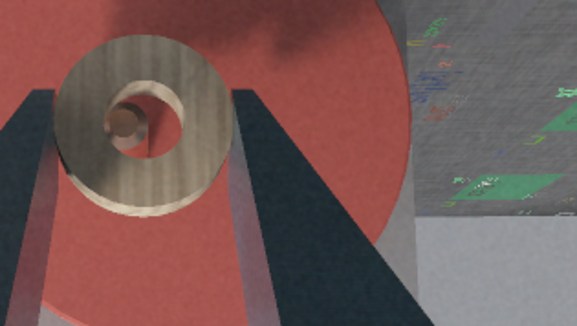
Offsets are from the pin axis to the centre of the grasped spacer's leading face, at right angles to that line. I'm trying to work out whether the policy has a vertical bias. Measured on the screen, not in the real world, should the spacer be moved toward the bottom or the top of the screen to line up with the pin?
Top
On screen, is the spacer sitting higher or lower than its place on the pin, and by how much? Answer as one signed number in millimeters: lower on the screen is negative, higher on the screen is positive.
-1.9 mm
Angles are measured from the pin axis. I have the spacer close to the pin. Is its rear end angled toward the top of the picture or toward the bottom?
Top
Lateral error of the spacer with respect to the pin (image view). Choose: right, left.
Right
